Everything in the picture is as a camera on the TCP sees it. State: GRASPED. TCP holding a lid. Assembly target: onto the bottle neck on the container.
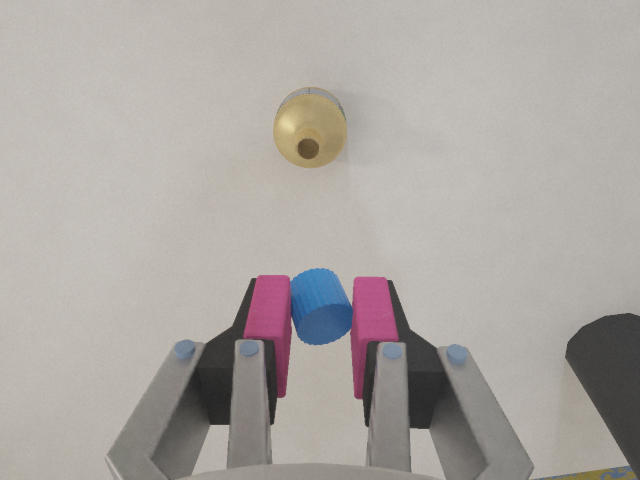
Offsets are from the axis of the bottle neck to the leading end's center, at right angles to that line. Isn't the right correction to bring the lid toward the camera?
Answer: Yes
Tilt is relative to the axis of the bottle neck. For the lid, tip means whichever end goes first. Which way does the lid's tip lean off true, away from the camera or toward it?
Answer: Toward
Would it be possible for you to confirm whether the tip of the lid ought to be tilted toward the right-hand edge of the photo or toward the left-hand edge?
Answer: It ought to be tilted toward the right-hand edge.
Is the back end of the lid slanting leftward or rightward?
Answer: It slants rightward.
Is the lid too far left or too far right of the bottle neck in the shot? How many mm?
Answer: Right, 5.4 mm
